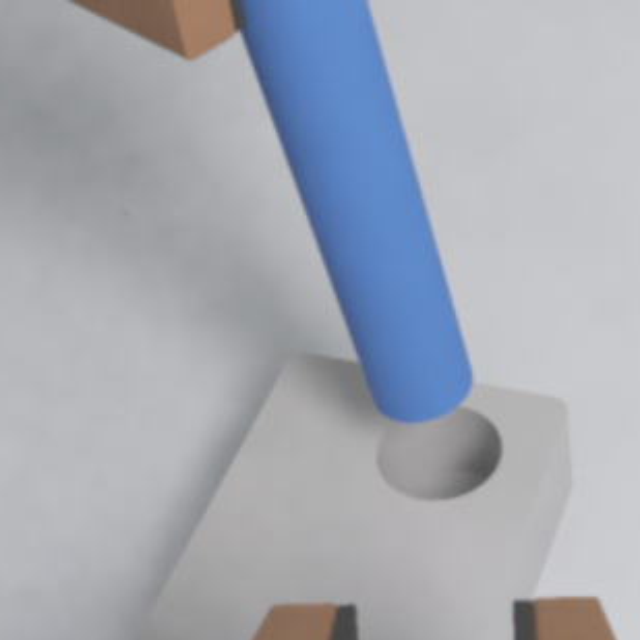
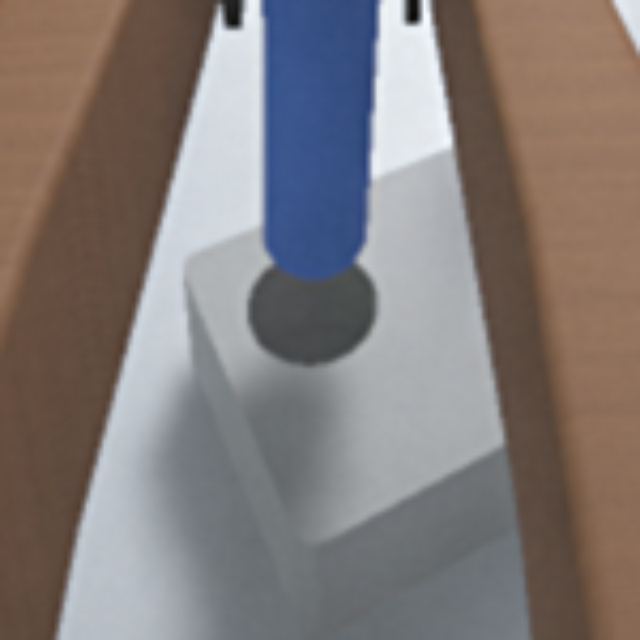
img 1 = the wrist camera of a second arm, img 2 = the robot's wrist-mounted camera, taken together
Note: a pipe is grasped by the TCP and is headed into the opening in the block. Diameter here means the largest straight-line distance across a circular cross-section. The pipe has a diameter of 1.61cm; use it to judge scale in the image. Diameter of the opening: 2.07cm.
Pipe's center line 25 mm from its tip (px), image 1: [382, 261]
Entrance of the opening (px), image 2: [312, 305]
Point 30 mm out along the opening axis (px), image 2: [306, 157]
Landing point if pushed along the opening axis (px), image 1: [434, 453]

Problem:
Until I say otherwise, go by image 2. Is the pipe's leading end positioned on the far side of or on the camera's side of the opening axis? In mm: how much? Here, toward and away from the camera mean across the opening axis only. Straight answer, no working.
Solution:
0 mm
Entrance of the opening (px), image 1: [439, 451]
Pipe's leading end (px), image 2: [314, 230]
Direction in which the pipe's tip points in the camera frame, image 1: [0.18, 0.64, 0.75]
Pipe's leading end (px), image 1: [422, 385]
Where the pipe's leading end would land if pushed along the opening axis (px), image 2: [317, 307]
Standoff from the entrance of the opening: 16 mm

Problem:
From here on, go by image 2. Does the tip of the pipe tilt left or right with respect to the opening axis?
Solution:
Left

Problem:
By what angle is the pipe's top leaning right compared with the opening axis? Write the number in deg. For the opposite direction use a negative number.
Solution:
2.5

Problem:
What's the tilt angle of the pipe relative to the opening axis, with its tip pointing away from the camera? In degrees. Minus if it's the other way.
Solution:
6.0

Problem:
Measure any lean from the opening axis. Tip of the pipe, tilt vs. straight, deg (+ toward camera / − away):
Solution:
-6.0°
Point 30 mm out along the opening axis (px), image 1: [416, 318]

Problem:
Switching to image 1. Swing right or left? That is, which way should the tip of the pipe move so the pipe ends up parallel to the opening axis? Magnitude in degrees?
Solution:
5.8 degrees left

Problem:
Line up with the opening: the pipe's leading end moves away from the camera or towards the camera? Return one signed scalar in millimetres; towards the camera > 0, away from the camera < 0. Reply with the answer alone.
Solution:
0
